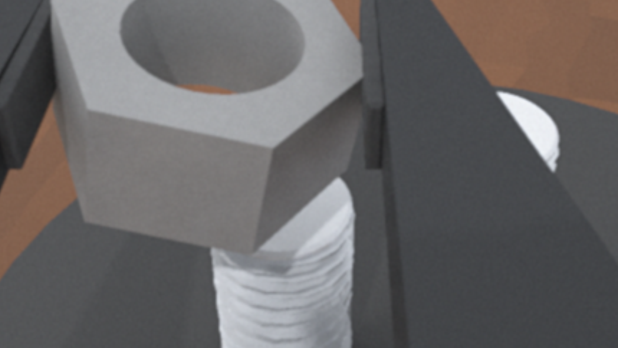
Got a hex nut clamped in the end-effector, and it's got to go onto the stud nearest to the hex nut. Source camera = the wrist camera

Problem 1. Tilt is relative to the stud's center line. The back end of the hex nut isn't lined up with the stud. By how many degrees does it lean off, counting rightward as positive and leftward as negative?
+10°
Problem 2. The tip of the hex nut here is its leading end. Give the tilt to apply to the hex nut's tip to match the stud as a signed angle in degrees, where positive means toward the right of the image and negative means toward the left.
+10°
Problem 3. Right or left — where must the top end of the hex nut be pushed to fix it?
It must be pushed to the left.
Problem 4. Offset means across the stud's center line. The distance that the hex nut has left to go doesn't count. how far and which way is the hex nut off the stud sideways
12 mm left
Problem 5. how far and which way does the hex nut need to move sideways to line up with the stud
12 mm right
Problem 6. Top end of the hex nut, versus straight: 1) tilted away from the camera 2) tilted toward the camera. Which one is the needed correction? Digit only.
1
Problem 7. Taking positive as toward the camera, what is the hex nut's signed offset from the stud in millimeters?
+3 mm
